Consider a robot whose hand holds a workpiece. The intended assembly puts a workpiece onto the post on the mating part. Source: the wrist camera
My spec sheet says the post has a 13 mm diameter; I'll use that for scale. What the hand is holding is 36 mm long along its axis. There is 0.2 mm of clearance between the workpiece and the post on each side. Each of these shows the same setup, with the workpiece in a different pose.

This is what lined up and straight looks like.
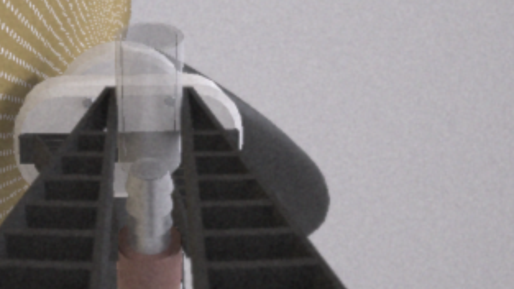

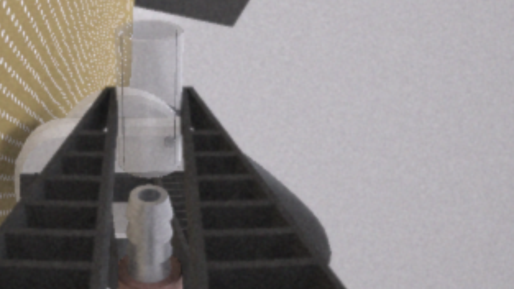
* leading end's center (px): (149, 161)
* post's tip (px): (149, 195)

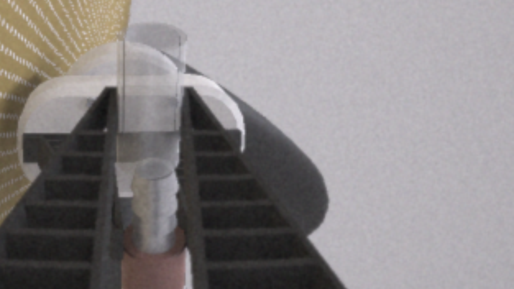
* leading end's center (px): (147, 160)
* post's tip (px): (154, 168)

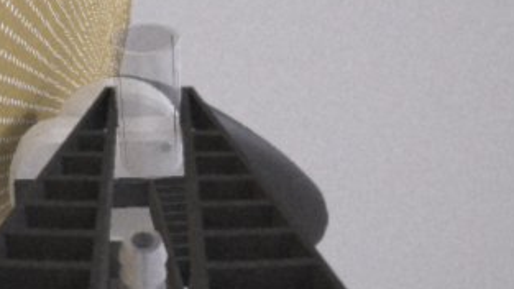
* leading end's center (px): (151, 159)
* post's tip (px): (142, 240)

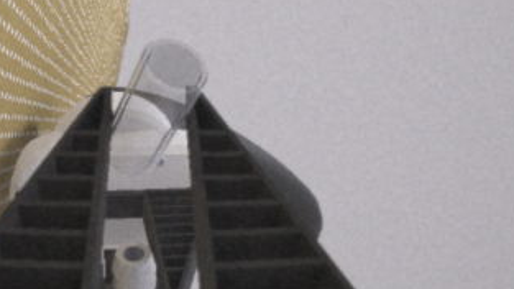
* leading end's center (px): (130, 150)
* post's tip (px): (133, 253)

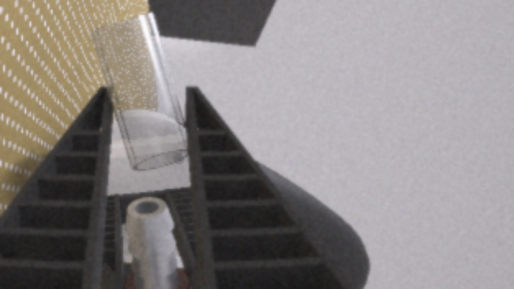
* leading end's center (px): (162, 159)
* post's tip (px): (146, 207)
